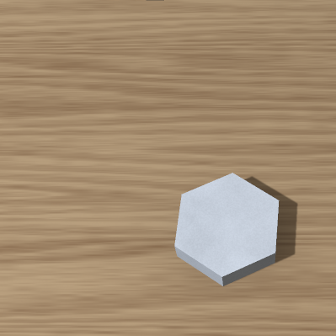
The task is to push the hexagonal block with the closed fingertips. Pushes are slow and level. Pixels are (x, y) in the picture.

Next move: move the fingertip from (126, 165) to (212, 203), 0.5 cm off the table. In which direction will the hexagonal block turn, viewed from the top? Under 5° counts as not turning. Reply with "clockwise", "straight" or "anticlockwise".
clockwise
